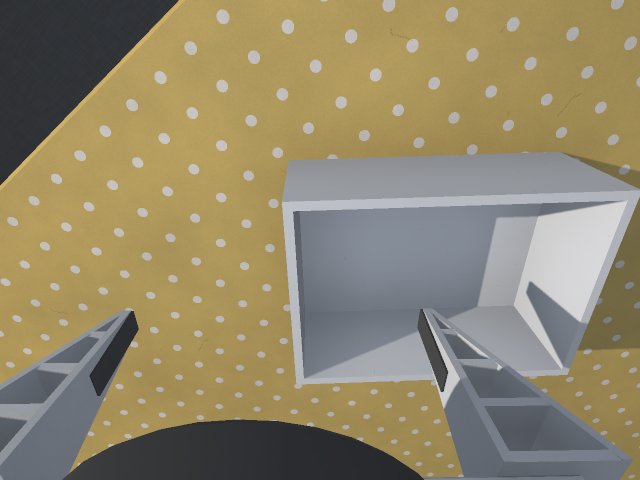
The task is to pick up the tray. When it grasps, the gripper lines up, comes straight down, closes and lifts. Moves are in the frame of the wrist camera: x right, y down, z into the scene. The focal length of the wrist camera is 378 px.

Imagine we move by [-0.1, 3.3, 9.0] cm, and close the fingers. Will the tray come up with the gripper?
No.

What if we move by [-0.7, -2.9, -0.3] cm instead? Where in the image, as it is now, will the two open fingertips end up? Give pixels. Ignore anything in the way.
[108, 224] and [399, 224]

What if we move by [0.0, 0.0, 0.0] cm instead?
[136, 318] and [418, 316]
